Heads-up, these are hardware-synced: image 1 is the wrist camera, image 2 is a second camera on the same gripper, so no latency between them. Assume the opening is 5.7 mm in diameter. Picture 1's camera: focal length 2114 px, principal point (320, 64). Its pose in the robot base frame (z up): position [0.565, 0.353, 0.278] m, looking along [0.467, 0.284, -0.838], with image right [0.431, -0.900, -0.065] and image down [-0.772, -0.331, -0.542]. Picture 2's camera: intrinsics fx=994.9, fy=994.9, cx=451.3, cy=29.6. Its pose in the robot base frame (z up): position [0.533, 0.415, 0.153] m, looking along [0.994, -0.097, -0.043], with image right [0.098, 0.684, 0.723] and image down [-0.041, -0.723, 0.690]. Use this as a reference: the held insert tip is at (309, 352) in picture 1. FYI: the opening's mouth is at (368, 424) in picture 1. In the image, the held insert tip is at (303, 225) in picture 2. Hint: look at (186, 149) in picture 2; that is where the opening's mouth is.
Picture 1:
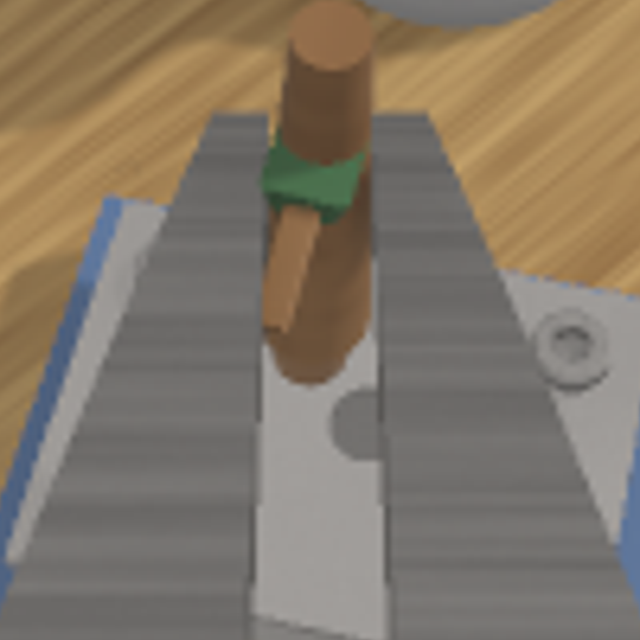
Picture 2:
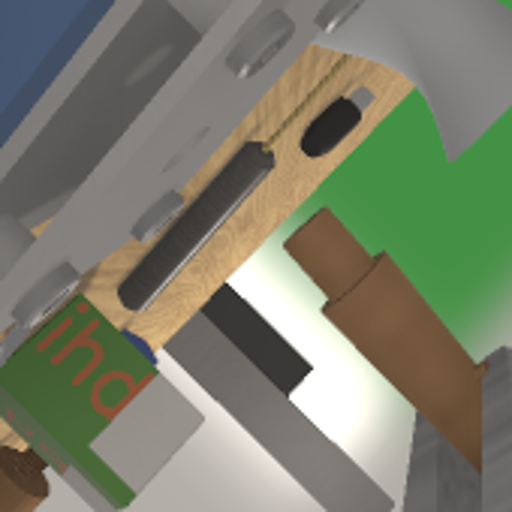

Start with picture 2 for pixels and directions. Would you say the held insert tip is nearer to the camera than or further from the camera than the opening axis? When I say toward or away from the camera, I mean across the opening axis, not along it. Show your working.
Picture 2: tip at (303, 225), opening at (186, 149)
Picture 1: tip at (309, 352), opening at (368, 424)
Let g be the gap along the axis, d the offset away from picture 2's camera, and s the offset downward in picture 2
s ≈ -2.3 mm
In picture 2 it looks 11.6 mm out along the axis: 0.99 g + 0.15 d = 11.6
In picture 1 it looks -3.3 mm across the axis (right is positive): 0.78 d + 0.63 s = -3.3
Solving: g = 12.1 mm, d = -2.4 mm
Answer: Nearer
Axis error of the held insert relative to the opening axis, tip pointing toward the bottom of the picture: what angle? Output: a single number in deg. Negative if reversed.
-4
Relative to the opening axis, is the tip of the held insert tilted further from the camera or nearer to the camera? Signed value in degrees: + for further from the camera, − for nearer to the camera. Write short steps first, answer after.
Tip at (303, 225)
20 mm back along its center line: (458, 400)
If it were straight, that would be at (473, 390)
The difference has a component of 3.5 px further from the camera
At about 2.52 px/mm, that's 3.5 / 2.52 = 1.4 mm
Its tail end leans asin(1.4 / 20) = 4° that way, so its tip points nearer to the camera
Answer: -4
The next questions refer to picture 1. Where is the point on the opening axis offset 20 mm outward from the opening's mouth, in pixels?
(353, 296)
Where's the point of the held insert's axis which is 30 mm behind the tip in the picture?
(325, 115)
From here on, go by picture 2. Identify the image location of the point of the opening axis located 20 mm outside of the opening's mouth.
(350, 309)
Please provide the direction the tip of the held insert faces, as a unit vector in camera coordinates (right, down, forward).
[-0.66, -0.75, -0.01]
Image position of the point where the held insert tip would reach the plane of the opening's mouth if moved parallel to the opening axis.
(203, 127)
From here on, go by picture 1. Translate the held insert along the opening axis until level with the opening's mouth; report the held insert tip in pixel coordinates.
(321, 425)
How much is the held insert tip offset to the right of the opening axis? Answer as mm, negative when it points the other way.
-3.3
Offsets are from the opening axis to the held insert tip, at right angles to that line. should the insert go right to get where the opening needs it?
yes
